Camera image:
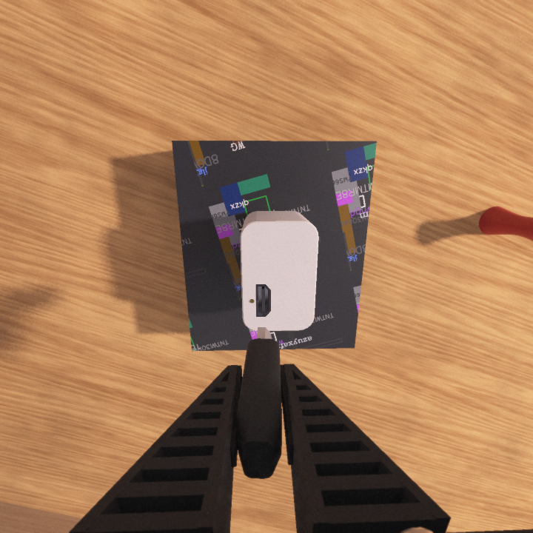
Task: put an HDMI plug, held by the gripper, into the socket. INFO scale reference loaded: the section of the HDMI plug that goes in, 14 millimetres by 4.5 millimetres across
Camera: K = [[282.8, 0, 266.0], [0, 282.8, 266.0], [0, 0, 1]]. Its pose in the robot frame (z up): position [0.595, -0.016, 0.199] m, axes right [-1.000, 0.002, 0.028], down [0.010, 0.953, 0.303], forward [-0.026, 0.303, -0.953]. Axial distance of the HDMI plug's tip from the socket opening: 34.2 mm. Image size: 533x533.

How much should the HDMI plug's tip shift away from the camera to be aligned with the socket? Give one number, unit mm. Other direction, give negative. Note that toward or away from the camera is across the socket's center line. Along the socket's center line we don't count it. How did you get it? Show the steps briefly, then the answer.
Tip at (264, 344), socket at (263, 300)
Gap along the axis ≈ 34.2 mm
Pushed straight in, it lands at (262, 303)
Its miss has a component of 2.3 px further from the camera
Scale that way ≈ 1.96 px/mm
Offset = 2.3 / 1.96 = 1.2 mm
Answer: -1.2

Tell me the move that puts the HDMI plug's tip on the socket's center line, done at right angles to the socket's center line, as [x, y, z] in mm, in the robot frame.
[-0.3, -1.2, 0.0]

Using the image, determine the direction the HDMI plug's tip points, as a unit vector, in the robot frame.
[-0.05, 0.00, -1.00]

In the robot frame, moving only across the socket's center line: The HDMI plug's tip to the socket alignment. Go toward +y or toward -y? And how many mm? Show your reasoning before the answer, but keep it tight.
Move to the right ≈ 0.3 mm, along [-1.00, -0.03, 0.00]
Move further from the camera ≈ -1.2 mm, along [-0.03, 1.00, 0.00]
y: 0.3 × -0.03 + -1.2 × 1.0 = -1.2 mm
Answer: 1.2 mm -y

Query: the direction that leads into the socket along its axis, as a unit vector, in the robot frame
[0.00, 0.00, -1.00]

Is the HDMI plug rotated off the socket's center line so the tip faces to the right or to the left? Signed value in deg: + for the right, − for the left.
3

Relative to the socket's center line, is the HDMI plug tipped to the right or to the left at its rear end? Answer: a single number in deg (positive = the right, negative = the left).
-3

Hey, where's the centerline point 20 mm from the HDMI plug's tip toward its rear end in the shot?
(262, 384)

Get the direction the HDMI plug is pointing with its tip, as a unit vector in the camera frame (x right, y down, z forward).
[0.02, -0.30, 0.95]

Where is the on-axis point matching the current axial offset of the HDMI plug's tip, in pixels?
(265, 341)
